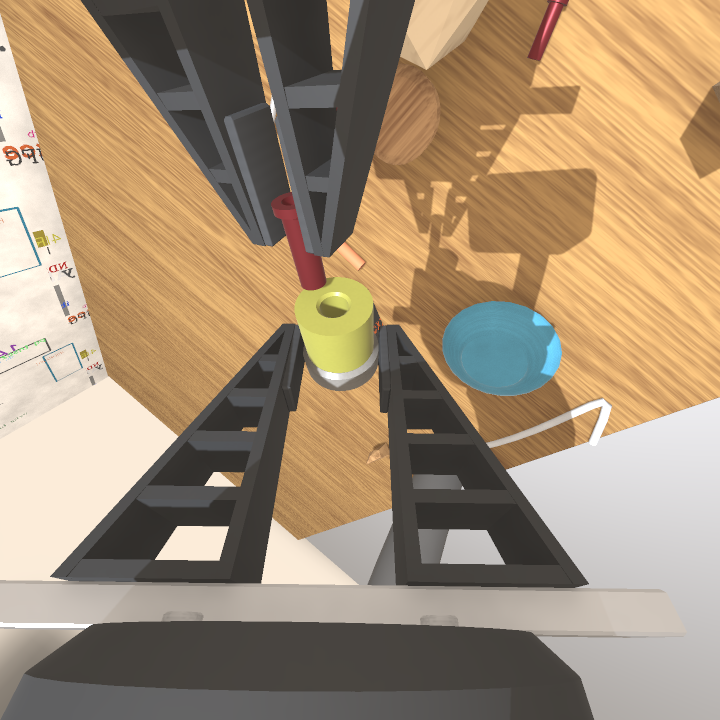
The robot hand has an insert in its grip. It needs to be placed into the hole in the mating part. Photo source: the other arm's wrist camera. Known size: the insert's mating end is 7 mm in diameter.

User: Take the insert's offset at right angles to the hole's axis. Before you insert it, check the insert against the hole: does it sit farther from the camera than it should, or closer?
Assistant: Farther
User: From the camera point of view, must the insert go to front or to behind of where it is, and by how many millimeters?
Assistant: To front, 7.5 mm
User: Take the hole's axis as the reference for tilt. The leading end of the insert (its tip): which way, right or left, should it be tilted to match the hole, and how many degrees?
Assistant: Left, 2°
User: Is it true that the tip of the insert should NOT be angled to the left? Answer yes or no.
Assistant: no
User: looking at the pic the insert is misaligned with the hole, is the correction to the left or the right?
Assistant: to the right
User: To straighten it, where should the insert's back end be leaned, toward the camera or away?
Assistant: It should be leaned toward the camera.
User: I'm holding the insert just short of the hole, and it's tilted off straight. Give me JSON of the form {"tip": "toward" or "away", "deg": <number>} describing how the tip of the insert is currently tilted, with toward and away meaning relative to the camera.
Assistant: {"tip": "toward", "deg": 8}
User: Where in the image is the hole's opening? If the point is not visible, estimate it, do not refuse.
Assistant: (333, 304)
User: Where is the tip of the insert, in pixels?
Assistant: (313, 282)
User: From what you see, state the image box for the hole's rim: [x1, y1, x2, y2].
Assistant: [319, 293, 348, 315]
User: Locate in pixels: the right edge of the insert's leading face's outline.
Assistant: (326, 279)
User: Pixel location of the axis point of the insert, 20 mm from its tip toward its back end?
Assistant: (294, 207)
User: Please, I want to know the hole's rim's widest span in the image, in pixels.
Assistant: 29 px
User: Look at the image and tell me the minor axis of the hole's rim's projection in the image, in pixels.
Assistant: 22 px
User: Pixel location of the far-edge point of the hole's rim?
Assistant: (331, 294)
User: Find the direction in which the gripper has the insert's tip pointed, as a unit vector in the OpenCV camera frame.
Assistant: [0.11, 0.65, 0.75]
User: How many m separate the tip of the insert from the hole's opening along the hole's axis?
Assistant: 0.0018 m
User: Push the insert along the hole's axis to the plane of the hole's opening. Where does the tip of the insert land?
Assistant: (314, 287)
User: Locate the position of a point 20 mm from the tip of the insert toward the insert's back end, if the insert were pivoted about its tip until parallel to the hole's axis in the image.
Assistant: (298, 212)
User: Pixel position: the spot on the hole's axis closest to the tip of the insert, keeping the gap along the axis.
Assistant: (332, 299)
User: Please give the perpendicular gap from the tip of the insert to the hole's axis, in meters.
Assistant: 0.0086 m
